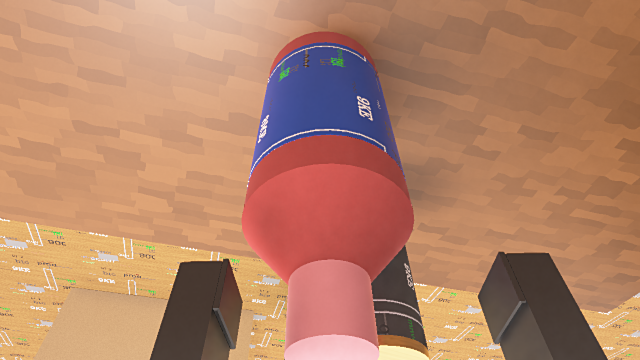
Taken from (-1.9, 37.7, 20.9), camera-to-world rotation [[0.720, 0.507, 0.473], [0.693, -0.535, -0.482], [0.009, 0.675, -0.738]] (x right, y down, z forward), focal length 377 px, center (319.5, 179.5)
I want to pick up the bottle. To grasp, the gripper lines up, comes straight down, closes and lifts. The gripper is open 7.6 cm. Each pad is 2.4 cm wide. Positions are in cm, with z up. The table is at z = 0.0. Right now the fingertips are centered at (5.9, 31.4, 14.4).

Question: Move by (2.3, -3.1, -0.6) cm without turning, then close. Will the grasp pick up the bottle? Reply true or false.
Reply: false
